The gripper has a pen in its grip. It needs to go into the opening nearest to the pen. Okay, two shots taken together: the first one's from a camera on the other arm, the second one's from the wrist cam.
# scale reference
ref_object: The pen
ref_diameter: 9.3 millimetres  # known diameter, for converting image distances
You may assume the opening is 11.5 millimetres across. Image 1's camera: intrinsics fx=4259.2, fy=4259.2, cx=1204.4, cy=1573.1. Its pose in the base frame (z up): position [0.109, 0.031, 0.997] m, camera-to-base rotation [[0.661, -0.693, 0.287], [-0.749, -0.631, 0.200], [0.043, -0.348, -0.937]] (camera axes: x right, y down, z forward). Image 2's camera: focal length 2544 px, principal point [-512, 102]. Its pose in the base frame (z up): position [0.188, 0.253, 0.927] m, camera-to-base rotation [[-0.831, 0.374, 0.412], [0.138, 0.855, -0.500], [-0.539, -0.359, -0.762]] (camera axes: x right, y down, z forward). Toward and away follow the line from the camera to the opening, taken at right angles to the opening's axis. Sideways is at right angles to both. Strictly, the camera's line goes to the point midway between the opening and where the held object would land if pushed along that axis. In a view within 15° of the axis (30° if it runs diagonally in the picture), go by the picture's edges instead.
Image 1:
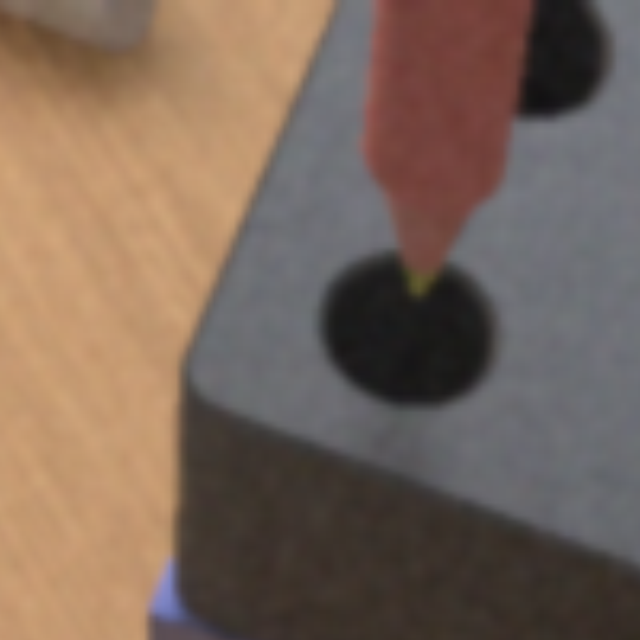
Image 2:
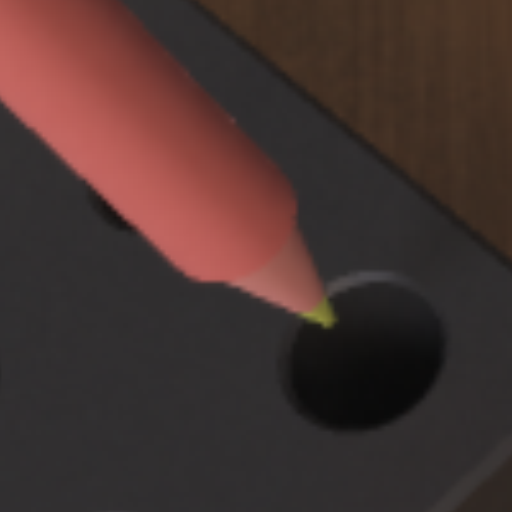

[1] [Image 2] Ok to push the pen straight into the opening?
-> Yes. It's lined up and straight, so push it straight in.
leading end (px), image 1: [418, 288]
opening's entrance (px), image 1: [410, 329]
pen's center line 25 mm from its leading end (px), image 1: [445, 64]
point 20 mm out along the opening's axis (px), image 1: [430, 158]
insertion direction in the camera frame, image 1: [-0.24, 0.29, 0.93]
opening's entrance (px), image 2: [361, 350]
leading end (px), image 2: [328, 319]
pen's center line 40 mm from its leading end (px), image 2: [50, 40]
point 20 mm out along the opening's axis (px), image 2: [236, 226]
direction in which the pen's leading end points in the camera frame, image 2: [0.63, 0.48, 0.62]
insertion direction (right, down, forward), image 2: [0.63, 0.47, 0.62]
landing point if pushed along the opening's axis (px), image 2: [359, 349]
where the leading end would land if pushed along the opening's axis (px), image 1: [413, 330]

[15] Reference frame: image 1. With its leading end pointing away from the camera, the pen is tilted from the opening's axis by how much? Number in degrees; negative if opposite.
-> 0

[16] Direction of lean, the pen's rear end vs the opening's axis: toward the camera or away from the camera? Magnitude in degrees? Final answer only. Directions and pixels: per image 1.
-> 0°
